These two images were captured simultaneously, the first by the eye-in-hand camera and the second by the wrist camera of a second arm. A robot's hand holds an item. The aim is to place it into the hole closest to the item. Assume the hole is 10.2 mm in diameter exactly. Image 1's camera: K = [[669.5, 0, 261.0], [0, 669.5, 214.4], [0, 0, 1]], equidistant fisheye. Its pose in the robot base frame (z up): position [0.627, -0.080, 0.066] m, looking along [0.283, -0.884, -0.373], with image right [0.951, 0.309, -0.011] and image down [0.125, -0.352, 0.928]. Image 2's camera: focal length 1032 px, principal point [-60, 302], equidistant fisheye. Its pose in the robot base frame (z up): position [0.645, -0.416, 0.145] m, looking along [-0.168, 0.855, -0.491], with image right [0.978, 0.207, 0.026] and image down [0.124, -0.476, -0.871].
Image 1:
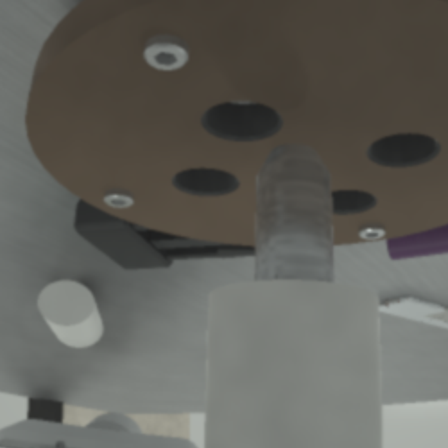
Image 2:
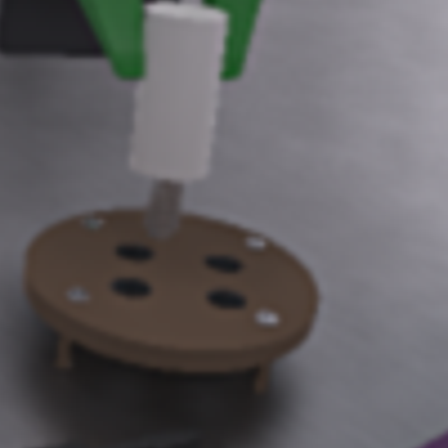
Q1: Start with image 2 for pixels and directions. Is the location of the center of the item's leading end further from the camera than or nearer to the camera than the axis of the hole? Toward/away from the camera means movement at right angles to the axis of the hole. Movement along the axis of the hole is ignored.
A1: further

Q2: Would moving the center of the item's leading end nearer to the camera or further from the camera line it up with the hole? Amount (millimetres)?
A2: nearer, 2.7 mm

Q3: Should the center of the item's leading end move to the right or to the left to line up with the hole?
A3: left

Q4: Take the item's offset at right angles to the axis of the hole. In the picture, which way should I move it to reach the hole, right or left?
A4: left
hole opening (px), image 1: [241, 122]
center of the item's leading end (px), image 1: [293, 155]
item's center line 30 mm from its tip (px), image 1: [294, 382]
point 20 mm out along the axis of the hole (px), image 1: [238, 261]
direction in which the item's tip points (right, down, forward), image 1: [0.01, -0.93, 0.37]
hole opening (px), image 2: [134, 252]
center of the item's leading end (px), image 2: [160, 234]
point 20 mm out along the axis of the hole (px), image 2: [142, 185]
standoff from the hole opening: 5.2 mm
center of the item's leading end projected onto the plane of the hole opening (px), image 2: [157, 251]
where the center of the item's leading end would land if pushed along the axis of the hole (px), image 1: [293, 121]

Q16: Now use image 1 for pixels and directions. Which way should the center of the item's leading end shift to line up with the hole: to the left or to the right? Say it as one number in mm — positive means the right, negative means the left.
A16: -7.0
